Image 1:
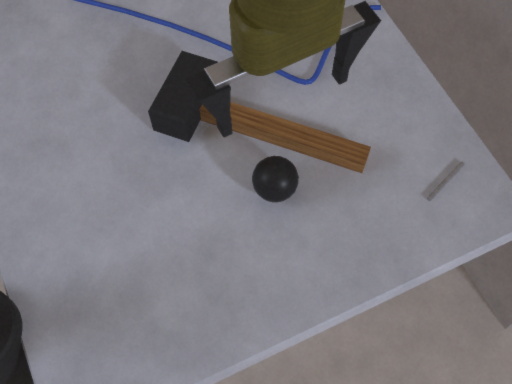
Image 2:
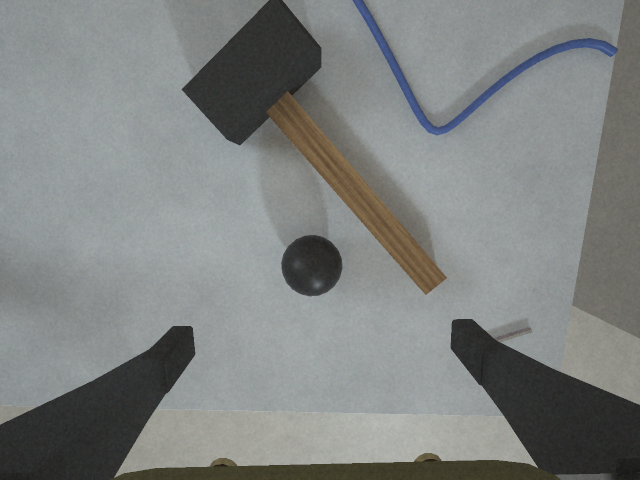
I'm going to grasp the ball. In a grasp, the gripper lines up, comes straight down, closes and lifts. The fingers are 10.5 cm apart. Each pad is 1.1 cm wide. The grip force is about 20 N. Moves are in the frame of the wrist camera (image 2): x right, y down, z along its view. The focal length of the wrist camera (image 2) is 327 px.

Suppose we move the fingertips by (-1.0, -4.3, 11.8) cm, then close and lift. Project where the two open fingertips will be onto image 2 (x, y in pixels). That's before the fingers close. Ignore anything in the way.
(239, 237) and (376, 233)

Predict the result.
It slips out as the fingers close.

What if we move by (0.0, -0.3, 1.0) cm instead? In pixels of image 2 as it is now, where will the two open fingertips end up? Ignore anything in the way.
(202, 326) and (441, 320)

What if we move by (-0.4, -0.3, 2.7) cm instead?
(208, 316) and (420, 311)

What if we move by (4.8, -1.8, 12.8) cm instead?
(315, 269) and (447, 265)

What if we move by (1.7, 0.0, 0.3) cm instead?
(236, 338) and (486, 332)

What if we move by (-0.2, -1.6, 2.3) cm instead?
(209, 291) and (428, 286)

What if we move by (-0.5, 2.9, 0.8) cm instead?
(190, 403) and (432, 397)

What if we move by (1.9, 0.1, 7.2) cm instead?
(268, 306) and (434, 302)
